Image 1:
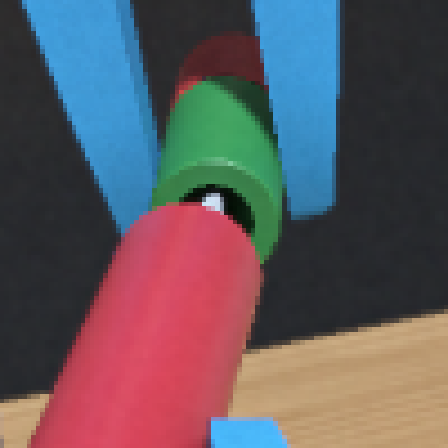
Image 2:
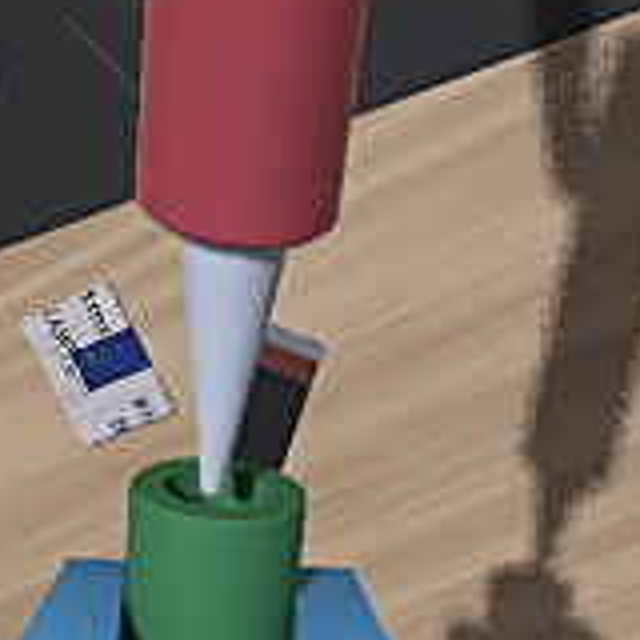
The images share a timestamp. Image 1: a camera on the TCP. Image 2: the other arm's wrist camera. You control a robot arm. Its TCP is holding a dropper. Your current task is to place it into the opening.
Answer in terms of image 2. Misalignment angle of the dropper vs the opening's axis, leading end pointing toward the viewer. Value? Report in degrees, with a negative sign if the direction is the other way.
-8

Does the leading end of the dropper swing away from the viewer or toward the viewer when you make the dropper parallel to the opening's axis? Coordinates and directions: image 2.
Toward

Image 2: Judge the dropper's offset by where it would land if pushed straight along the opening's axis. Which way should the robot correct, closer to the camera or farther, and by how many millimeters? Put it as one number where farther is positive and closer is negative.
+4 mm

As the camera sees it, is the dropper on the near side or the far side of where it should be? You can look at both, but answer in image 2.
the near side

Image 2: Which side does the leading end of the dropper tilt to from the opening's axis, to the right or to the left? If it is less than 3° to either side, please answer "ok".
ok
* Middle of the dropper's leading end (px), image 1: (213, 201)
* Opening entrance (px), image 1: (214, 222)
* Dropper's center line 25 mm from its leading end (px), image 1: (191, 265)
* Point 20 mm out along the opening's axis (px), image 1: (203, 292)
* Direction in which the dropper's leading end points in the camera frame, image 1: [0.11, -0.55, 0.83]
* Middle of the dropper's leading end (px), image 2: (211, 488)
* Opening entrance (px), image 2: (218, 487)
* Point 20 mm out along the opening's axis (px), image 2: (233, 288)
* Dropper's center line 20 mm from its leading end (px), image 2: (229, 295)
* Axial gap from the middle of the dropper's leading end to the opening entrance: 1 mm
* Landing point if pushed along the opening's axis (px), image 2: (210, 499)
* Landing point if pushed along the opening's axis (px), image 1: (214, 198)

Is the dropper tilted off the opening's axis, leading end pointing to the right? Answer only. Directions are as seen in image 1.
Yes
